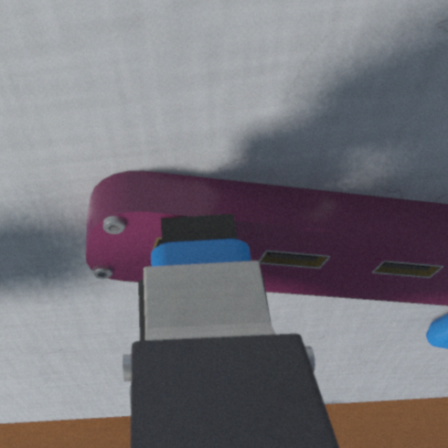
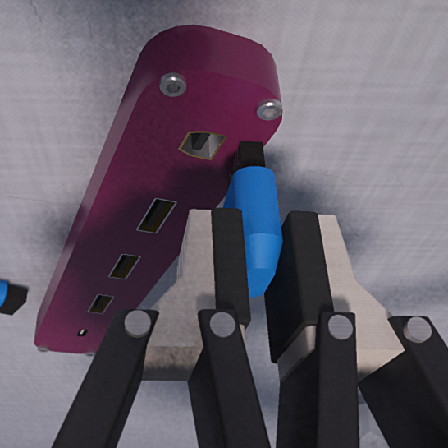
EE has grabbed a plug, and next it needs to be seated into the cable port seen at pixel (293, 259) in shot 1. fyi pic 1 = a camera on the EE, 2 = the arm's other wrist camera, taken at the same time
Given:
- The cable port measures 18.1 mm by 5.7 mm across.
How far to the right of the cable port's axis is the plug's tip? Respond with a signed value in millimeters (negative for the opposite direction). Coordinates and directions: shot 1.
-23.1
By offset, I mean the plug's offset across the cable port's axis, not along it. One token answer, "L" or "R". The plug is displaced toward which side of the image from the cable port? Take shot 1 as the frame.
L
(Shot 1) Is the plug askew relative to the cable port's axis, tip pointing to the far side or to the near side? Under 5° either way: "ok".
ok
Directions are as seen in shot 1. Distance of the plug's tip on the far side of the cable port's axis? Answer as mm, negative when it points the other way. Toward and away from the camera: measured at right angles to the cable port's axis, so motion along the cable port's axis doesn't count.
-25.2
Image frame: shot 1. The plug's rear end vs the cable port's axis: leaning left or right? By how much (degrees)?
0°
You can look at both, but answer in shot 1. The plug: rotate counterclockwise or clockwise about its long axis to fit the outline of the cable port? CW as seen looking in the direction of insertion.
Clockwise
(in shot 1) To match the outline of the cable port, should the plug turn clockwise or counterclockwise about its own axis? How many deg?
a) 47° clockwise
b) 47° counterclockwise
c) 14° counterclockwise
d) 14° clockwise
d
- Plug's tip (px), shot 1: (196, 221)
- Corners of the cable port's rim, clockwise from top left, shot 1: (267, 251), (328, 256), (319, 267), (259, 262)
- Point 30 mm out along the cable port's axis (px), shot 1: (314, 360)
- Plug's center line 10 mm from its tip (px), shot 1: (199, 255)
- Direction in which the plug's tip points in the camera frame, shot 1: [-0.02, -0.86, 0.52]
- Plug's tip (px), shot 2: (243, 163)
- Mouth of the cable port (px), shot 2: (155, 216)
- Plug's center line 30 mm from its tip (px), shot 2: (253, 272)
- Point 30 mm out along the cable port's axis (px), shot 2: (154, 315)
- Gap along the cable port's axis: 0.2 mm
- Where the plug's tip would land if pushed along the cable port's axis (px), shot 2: (243, 162)
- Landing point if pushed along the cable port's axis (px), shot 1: (196, 221)
